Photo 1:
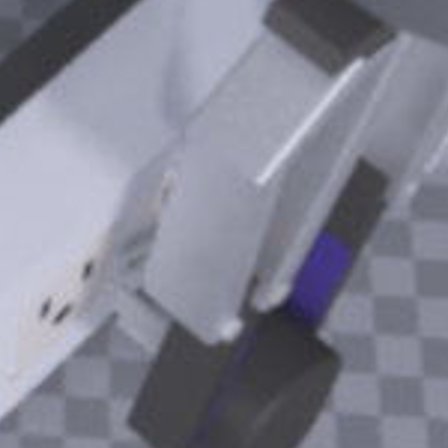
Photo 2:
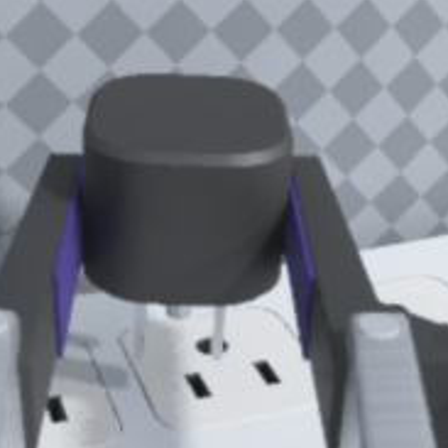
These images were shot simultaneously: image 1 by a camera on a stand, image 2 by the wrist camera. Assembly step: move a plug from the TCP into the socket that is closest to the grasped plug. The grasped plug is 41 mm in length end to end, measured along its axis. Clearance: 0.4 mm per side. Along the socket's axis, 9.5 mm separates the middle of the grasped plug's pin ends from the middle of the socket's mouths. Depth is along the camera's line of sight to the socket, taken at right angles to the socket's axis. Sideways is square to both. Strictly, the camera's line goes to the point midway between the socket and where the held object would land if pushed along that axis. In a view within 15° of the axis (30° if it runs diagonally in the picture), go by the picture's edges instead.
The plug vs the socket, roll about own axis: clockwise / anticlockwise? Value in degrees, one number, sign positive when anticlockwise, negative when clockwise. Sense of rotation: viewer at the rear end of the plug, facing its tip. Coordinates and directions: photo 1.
-18
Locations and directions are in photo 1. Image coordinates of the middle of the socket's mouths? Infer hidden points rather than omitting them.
(64, 300)
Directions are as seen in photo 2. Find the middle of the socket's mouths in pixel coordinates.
(222, 363)
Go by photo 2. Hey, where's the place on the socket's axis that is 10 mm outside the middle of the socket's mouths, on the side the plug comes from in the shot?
(224, 316)
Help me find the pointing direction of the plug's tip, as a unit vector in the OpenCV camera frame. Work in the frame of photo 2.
[-0.04, 0.95, 0.32]
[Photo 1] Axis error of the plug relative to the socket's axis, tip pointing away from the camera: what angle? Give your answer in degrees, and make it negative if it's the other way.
2
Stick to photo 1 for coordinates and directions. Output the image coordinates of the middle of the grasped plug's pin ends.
(130, 298)
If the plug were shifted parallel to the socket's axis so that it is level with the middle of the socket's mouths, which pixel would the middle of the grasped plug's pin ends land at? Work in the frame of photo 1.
(95, 268)
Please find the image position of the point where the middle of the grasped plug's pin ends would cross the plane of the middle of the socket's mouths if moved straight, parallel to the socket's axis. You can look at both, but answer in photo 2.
(177, 378)
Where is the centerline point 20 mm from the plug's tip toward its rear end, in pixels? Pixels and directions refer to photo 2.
(183, 229)
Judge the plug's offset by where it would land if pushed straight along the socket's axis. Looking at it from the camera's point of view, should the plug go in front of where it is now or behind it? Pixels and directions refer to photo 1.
front
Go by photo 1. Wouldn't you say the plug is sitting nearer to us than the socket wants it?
No
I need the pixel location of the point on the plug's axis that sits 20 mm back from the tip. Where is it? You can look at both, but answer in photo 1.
(205, 363)
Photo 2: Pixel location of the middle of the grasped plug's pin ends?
(178, 333)
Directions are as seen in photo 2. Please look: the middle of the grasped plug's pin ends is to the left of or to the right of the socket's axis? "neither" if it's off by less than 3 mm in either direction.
left
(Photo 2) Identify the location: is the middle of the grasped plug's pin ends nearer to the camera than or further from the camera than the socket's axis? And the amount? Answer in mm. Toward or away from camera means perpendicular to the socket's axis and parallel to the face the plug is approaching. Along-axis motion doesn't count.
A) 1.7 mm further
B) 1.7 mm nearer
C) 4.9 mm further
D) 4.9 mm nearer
D
